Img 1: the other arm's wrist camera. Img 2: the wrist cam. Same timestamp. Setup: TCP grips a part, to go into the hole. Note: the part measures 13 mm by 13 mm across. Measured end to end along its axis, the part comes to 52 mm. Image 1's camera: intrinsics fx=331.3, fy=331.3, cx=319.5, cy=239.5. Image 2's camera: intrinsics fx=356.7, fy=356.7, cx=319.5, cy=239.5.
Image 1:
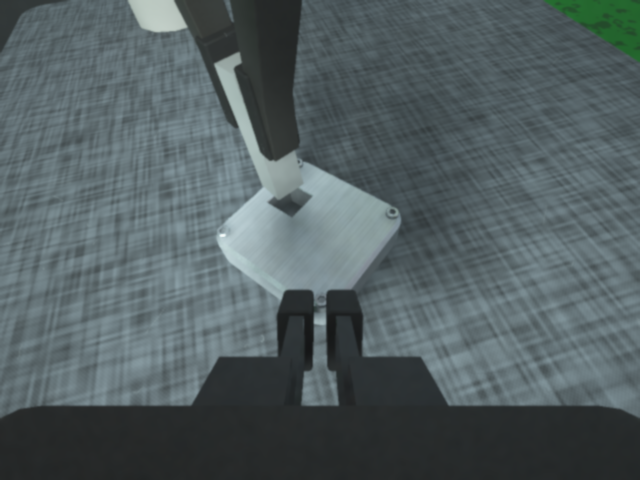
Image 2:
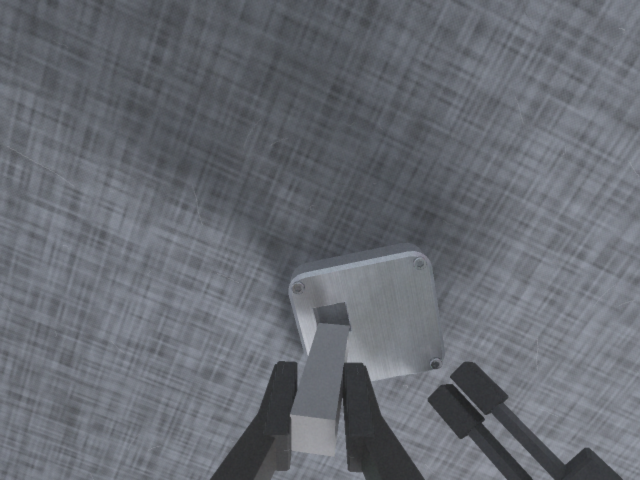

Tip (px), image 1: x=282, y=184
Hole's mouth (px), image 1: x=290, y=198
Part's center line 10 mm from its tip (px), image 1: x=276, y=166
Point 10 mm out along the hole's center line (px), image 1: x=286, y=183
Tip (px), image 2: x=333, y=337
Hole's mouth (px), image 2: x=332, y=320
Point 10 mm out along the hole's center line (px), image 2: x=332, y=331
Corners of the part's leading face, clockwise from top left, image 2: x=318, y=322, x=349, y=325, x=348, y=352, x=318, y=349
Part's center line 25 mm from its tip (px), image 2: x=325, y=375
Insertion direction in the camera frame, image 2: [0.02, -0.26, 0.96]
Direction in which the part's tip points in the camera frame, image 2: [0.15, -0.28, 0.95]
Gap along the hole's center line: 11.3 mm
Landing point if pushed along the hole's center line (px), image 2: x=333, y=324
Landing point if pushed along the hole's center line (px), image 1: x=286, y=201
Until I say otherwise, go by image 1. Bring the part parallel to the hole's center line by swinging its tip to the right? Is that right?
No
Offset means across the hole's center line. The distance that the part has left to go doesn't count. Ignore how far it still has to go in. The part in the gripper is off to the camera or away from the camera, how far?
To the camera, 1.4 mm.
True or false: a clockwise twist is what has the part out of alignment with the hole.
True
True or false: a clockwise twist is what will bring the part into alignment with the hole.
False
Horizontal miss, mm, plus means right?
-1.8 mm
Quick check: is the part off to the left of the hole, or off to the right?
It's off to the left.
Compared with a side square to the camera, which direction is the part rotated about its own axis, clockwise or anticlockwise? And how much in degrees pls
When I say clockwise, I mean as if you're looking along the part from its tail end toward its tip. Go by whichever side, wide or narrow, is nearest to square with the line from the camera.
22.0° anticlockwise
